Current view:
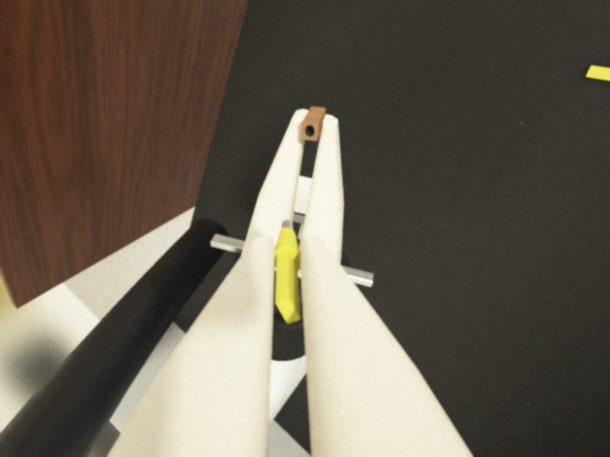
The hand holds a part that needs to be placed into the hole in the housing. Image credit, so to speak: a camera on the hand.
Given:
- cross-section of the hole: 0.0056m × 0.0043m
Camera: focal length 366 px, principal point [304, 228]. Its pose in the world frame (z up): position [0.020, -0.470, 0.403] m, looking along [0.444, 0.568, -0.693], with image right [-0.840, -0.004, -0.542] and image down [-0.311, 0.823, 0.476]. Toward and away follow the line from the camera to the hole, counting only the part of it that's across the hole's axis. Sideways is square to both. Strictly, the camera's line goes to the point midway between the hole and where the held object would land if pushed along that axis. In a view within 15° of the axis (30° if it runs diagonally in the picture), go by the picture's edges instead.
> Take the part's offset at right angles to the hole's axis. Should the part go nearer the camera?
Yes

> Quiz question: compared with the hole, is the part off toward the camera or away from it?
Away from it

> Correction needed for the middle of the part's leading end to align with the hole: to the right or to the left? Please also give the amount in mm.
8.2 mm left

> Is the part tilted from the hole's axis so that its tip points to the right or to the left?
Left

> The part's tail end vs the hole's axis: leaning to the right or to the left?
Right

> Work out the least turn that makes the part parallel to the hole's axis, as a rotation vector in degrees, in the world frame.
[-6, 15, -3]

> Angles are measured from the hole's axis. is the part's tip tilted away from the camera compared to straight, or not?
yes

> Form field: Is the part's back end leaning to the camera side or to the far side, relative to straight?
The back end leans 12° to the camera side.

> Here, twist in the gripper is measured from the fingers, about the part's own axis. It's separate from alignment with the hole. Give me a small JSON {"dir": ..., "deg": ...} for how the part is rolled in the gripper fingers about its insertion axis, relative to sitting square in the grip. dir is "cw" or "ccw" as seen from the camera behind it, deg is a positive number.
{"dir": "ccw", "deg": 22}

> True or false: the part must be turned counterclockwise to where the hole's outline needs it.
False

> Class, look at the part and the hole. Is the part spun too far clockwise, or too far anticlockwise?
anticlockwise

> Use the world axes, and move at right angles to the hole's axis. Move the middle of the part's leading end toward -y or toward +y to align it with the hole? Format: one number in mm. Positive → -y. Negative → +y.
10.8

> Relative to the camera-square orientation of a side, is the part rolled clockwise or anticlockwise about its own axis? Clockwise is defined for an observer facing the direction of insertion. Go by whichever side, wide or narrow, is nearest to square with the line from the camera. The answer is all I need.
Anticlockwise

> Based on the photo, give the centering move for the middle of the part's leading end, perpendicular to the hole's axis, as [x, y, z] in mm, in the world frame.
[3.9, -10.8, 1.9]

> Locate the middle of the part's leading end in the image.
[287, 224]

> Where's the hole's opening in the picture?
[309, 131]

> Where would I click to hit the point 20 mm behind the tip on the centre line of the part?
[287, 254]

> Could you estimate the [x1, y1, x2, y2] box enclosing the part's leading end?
[281, 219, 292, 230]

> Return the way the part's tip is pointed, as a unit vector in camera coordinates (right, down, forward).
[-0.05, -0.50, 0.87]

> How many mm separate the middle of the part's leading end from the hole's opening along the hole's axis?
64.7 mm

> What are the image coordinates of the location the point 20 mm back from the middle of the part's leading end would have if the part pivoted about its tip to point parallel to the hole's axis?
[272, 259]

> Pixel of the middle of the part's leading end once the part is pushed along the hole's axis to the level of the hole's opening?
[318, 152]

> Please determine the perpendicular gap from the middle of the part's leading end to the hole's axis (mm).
11.6
